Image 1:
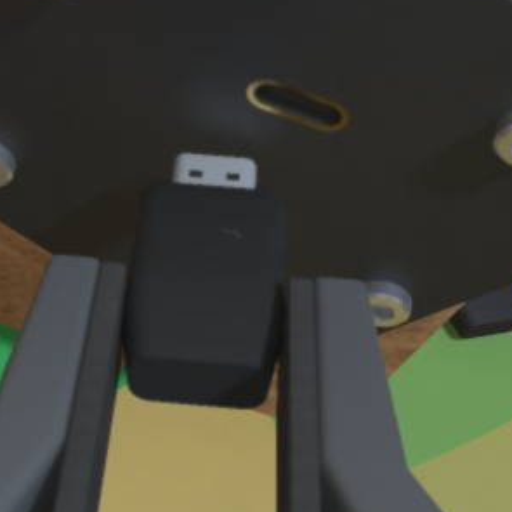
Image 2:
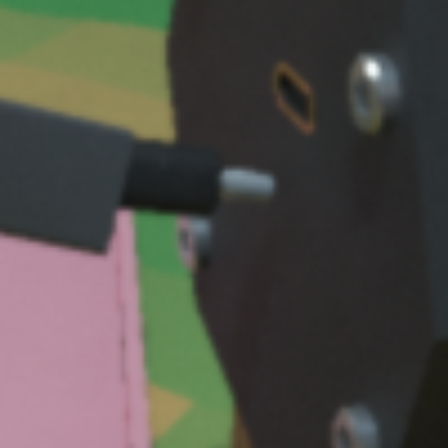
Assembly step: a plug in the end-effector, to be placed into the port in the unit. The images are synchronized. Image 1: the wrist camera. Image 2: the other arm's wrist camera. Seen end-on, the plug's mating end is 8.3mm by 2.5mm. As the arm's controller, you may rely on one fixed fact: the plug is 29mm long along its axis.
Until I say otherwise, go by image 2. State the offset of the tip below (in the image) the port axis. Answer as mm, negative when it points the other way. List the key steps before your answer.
Tip at (256, 186), port at (295, 97)
Gap along the axis ≈ 2.0 mm
Pushed straight in, it lands at (275, 184)
Its miss has a component of 83.1 px toward the bottom of the picture
Scale that way ≈ 10.61 px/mm
Offset = 83.1 / 10.61 = 7.8 mm
Final answer: 7.8
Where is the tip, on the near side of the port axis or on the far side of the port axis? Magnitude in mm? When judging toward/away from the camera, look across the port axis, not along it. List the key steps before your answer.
Image 2: tip at (256, 186), port at (295, 97)
Image 1: tip at (215, 164), port at (297, 105)
Let g be the gap along the axis, d the offset away from image 2's camera, and s the offset downward in image 2
s ≈ 7.8 mm
In image 2 it looks 4.7 mm out along the axis: 0.94 g + 0.34 d - 0.01 s = 4.7
In image 1 it looks -7.0 mm across the axis (right is positive): -0.99 d + 0.16 s = -7.0
Solving: g = 2.1 mm, d = 8.3 mm
Final answer: far side, 8.3 mm
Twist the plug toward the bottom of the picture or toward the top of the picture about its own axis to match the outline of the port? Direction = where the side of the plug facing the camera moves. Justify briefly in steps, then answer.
Across its tip, its midline runs from (254, 199) to (257, 173)
Matched to the port, that would run from (252, 198) to (259, 174)
So it's rolled about 17° toward the top of the picture
Final answer: down
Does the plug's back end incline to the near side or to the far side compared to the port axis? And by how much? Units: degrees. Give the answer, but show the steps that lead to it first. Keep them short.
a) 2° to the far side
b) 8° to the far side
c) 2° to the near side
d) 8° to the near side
If it were straight, the plug would be seen about 71° from end-on
It's seen about 63° from end-on
Its back end leans 71 - 63 = 8° to the near side, so its tip points to the far side
Final answer: d
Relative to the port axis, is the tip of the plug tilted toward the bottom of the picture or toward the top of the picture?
down
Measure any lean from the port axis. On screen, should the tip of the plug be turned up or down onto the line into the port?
up
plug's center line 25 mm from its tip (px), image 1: (200, 346)
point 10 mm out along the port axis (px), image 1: (281, 187)
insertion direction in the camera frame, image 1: [0.21, -0.75, 0.62]
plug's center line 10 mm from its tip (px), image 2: (163, 176)
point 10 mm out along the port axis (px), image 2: (194, 110)
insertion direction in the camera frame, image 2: [0.95, -0.17, 0.24]
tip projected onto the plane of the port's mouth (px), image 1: (218, 148)
